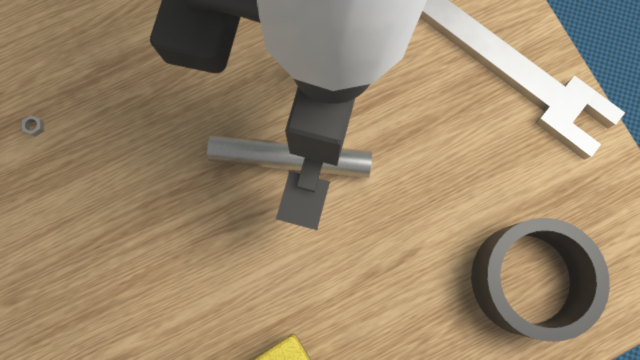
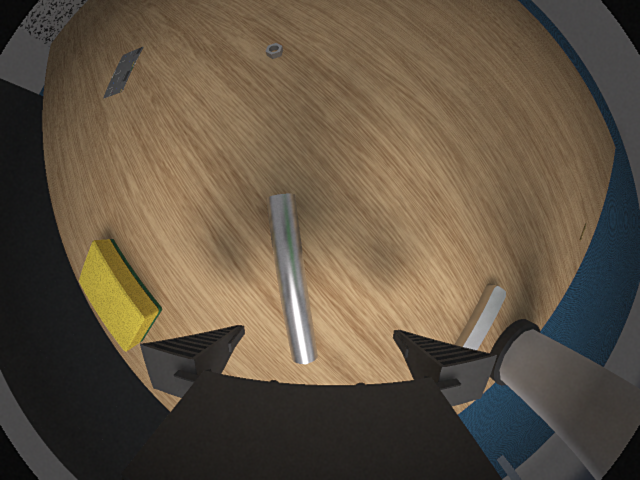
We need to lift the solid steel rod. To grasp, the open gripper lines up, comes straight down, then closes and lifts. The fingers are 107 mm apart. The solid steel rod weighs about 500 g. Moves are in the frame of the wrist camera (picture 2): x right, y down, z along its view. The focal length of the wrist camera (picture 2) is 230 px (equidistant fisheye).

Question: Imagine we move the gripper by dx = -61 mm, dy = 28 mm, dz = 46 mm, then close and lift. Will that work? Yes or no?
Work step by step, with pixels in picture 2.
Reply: Open fingertips: [205, 333] and [310, 344]
Their height above the table: 4 mm
Way in: a finger hits the solid steel rod at [310, 356].
Answer: No

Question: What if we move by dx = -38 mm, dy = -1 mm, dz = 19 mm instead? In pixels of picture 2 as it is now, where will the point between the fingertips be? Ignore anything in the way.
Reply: [270, 323]

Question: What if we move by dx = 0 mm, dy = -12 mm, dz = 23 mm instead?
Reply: [319, 309]
